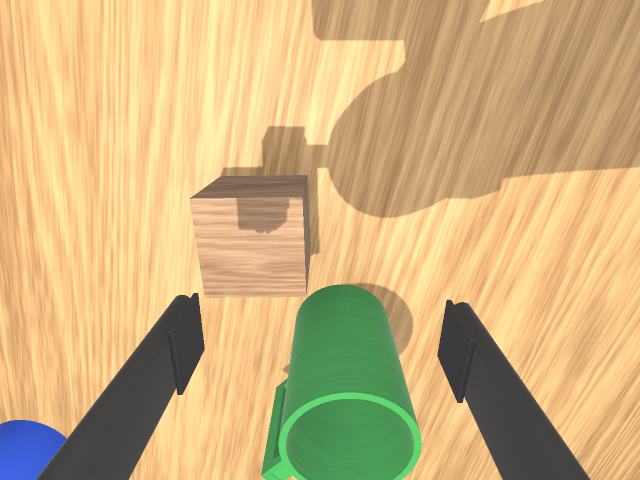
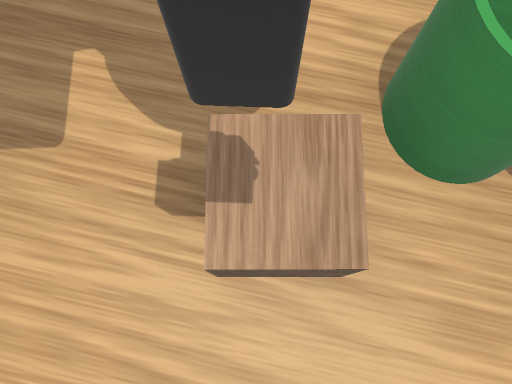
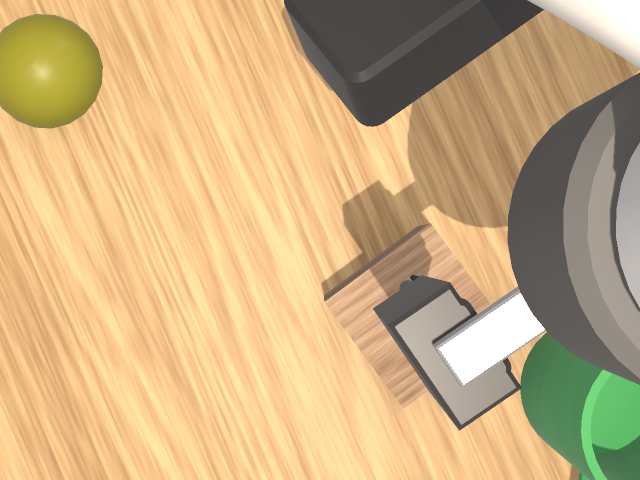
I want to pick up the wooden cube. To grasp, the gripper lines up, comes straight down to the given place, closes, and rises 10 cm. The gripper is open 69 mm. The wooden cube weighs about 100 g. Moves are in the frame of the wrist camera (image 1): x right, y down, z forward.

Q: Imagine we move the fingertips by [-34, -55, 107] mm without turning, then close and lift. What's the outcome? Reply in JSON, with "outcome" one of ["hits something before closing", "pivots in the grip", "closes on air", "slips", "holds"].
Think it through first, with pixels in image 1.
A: Open fingertips: [203, 186] and [321, 189]
Their height above the table: 18 mm
Way in: clear.
The fingers overlap it by 37 mm from their tips.
Width at the pads: 55 mm
Once gripped, the pads press on it head-on.
Weight: about 100 g
Center of mass: [260, 231], 25 mm horizontally from the middle of where it's gripped
The pads can hold that.
Answer: {"outcome": "holds"}

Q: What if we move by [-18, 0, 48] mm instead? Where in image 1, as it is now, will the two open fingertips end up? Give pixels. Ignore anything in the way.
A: [195, 295] and [358, 300]

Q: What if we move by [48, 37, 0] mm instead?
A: [369, 449] and [609, 456]
